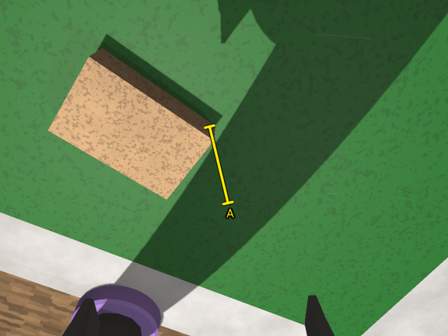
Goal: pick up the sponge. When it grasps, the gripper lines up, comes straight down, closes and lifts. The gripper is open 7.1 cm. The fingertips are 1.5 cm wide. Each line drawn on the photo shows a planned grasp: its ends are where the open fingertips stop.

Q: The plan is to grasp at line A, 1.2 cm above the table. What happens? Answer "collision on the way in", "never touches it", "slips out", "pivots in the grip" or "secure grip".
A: collision on the way in
